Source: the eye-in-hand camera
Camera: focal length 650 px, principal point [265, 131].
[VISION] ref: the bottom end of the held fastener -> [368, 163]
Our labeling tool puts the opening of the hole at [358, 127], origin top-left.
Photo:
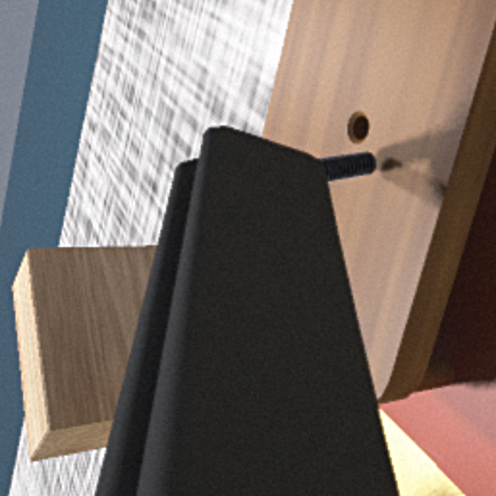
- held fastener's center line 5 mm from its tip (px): [348, 166]
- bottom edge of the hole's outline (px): [356, 140]
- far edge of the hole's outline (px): [349, 127]
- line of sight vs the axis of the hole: 49.4°
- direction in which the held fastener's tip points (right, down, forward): [0.75, -0.07, 0.66]
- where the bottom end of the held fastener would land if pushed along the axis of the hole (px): [376, 163]
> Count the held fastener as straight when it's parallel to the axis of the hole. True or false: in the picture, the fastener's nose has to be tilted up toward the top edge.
False
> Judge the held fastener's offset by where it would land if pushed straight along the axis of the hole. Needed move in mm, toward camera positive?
-5.4 mm
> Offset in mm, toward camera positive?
5.4 mm
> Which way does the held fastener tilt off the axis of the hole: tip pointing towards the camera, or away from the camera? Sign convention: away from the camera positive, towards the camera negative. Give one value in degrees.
9.1
